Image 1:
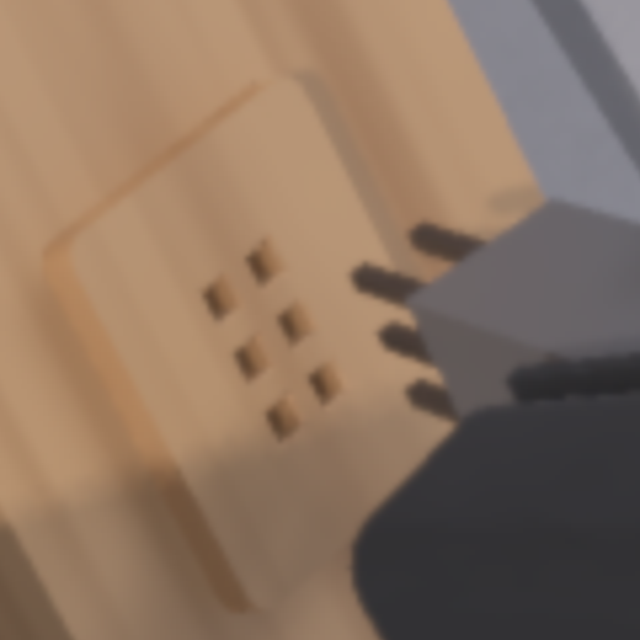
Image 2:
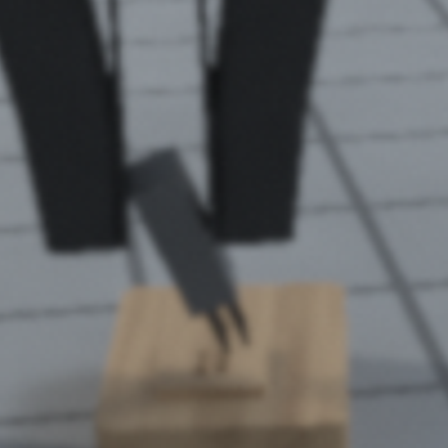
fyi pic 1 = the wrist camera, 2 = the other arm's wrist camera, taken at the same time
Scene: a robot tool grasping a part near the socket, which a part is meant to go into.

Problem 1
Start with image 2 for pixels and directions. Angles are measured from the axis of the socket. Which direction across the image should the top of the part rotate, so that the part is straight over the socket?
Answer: Right

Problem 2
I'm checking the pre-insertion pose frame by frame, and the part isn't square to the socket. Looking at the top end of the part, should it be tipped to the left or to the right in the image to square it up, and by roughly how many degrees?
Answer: To the right, about 21.3°

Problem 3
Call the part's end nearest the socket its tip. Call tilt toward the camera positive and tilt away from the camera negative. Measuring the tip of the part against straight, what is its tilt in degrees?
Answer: -9.1°

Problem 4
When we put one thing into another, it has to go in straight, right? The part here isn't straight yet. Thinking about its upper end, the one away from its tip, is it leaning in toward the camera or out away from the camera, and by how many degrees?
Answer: In toward the camera, 9.1 degrees.

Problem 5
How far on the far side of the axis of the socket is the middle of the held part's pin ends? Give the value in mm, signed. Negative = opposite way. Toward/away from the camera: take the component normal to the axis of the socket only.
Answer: -1

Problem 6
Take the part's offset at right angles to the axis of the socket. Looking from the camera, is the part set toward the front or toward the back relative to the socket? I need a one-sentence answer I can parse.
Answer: It is set toward the front.

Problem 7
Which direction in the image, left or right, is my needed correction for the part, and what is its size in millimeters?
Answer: Left, 3 mm

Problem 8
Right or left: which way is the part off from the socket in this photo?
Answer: It's off to the right.
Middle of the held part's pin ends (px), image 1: [417, 314]
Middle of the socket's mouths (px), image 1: [276, 342]
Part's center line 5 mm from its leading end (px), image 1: [494, 342]
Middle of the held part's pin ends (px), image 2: [236, 337]
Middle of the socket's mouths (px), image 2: [212, 362]
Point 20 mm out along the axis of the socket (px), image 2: [204, 203]
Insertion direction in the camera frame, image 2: [0.00, 0.93, 0.36]
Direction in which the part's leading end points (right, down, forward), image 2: [0.35, 0.79, 0.51]
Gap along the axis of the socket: 4 mm
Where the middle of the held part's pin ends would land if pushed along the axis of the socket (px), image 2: [237, 365]
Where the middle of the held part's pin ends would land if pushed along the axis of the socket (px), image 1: [344, 328]

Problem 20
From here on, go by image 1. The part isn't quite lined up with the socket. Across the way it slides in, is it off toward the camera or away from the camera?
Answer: away
